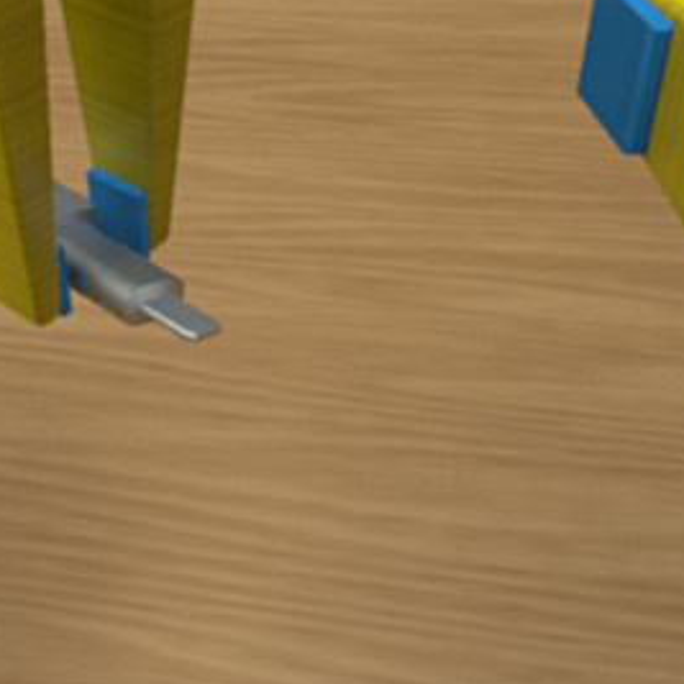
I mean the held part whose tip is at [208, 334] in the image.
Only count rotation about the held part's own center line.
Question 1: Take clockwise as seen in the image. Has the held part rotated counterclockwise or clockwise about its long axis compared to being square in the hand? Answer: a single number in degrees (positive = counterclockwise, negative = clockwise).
-18
